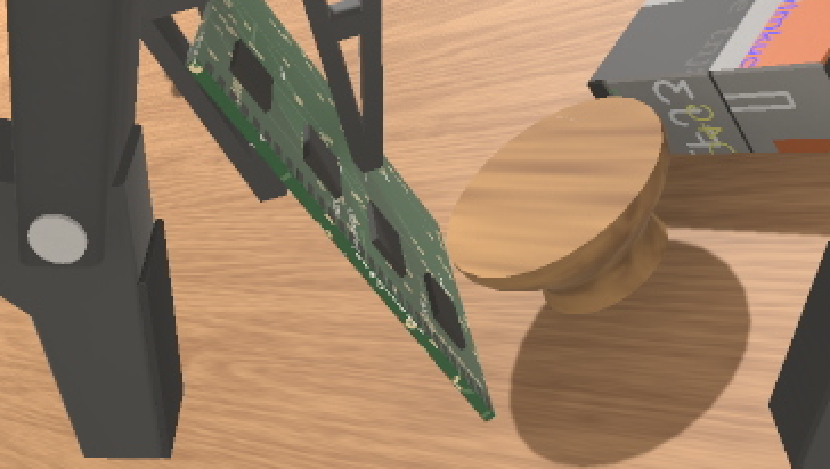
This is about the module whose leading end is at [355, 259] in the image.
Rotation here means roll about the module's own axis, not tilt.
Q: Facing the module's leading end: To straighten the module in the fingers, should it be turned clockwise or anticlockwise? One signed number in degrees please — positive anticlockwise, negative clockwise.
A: -21
